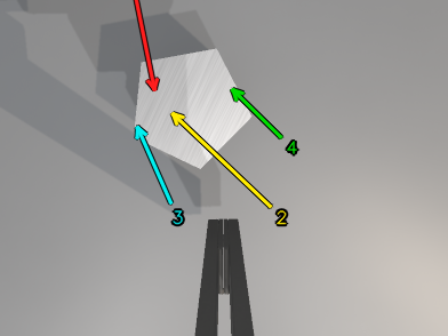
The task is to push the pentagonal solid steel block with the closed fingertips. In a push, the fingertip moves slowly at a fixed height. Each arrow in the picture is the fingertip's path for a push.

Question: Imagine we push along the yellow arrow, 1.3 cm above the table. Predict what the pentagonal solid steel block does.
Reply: It slides, and turns clockwise by about 35° (seen from above).
